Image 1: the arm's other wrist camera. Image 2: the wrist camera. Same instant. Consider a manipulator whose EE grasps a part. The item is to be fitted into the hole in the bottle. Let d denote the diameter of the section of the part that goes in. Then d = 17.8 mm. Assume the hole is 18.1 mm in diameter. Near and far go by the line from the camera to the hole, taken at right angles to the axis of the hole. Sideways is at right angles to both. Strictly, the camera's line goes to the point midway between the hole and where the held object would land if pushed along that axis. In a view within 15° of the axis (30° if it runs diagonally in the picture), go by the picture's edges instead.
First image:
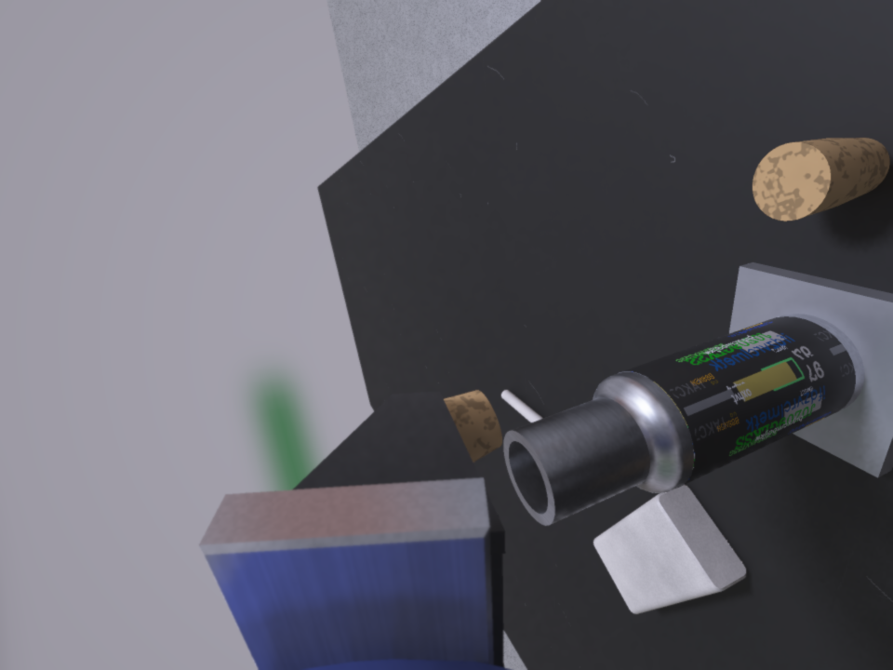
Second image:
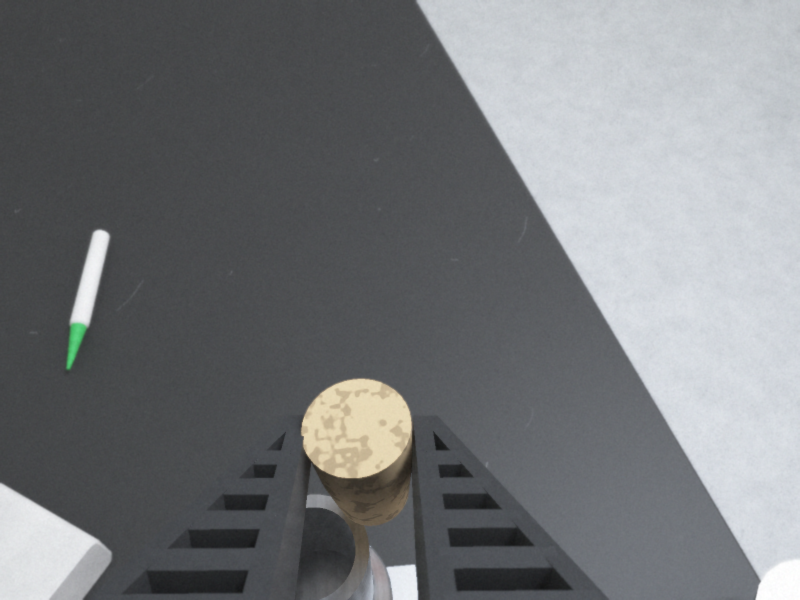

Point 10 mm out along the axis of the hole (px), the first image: (490, 491)
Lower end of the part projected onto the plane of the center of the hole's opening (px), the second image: (373, 498)
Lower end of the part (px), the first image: (487, 418)
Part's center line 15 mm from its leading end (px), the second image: (363, 455)
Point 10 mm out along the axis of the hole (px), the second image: (303, 534)

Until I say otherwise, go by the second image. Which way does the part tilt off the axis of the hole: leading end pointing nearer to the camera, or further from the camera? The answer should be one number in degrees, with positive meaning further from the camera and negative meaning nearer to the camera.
-1
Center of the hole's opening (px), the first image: (526, 477)

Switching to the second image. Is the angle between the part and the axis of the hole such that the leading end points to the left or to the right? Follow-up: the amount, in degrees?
4° right

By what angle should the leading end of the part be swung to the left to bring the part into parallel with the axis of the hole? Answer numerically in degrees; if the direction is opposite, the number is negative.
+4
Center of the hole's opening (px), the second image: (309, 552)

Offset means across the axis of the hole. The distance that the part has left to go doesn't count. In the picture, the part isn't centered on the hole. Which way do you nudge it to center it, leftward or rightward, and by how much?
Leftward, 15 mm

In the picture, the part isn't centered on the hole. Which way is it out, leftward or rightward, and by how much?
Rightward, 15 mm
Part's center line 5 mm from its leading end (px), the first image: (469, 425)
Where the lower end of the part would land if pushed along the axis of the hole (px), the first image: (504, 412)
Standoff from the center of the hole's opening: 5 mm

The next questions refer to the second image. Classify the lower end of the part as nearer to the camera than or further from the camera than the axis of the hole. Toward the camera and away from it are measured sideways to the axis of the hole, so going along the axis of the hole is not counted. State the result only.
Further

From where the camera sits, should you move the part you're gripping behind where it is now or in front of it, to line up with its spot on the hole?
In front
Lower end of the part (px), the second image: (372, 489)

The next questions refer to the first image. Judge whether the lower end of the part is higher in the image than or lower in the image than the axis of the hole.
Higher

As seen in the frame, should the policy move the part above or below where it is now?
Below
